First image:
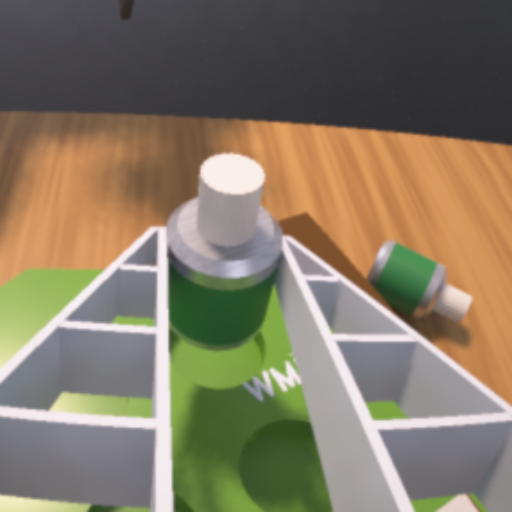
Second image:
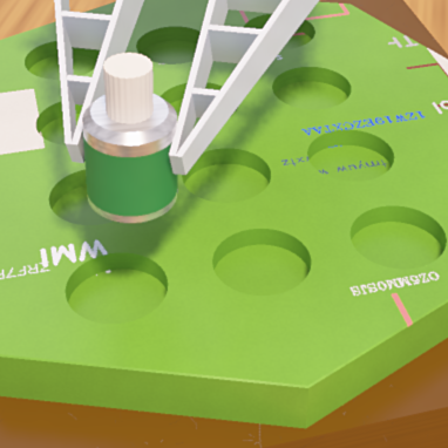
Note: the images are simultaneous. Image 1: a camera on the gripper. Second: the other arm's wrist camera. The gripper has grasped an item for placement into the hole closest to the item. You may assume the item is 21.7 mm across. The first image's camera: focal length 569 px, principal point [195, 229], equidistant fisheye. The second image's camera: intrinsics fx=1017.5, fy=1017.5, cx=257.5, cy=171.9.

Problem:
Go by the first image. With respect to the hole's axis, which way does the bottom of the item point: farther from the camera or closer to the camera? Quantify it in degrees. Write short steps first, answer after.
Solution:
If it were straight, the item would be seen about 39° from end-on
It's seen about 38° from end-on
Its top leans 39 - 38 = 1° closer to the camera, so its bottom points farther from the camera
Final answer: Farther, 1°

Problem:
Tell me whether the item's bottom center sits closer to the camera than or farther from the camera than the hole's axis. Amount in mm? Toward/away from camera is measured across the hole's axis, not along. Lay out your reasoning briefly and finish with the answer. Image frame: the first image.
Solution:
The first image: bottom at [214, 314], hole at [216, 345]
The second image: bottom at [132, 200], hole at [116, 286]
Let g be the gap along the axis, d the offset away from the first image's camera, and s the offset to the right in the first image
s ≈ -1.9 mm
In the first image it looks 6.4 mm out along the axis: 0.58 g + 0.81 d + 0.01 s = 6.4
In the second image it looks 20.4 mm out along the axis: 0.72 g - 0.58 d + 0.37 s = 20.4
Solving: g = 22.6 mm, d = -8.3 mm
Final answer: Closer, 8.3 mm

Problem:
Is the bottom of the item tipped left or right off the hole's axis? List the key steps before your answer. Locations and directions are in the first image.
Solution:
Bottom at [214, 314]
30 mm back along its center line: [227, 210]
If it were straight, that would be at [233, 209]
The difference has a component of 5.5 px left
At about 5.64 px/mm, that's 5.5 / 5.64 = 1.0 mm
Its top leans asin(1.0 / 30) = 2° that way, so its bottom points right
Final answer: Right

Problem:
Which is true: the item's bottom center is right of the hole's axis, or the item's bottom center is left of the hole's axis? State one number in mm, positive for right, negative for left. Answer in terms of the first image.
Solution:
-1.9
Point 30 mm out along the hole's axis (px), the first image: [232, 264]
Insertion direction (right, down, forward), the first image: [-0.09, 0.72, 0.69]
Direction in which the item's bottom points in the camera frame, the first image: [-0.06, 0.71, 0.70]
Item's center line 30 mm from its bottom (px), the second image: [129, 97]
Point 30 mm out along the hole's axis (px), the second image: [107, 194]
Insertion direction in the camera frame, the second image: [-0.01, 0.79, 0.61]
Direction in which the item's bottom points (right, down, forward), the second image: [-0.05, 0.80, 0.60]
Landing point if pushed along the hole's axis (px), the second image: [138, 268]
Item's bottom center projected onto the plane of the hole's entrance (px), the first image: [203, 370]

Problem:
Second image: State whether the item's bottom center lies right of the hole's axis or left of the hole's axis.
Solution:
Right

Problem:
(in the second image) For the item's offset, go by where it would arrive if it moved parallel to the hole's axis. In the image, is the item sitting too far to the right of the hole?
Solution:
Yes
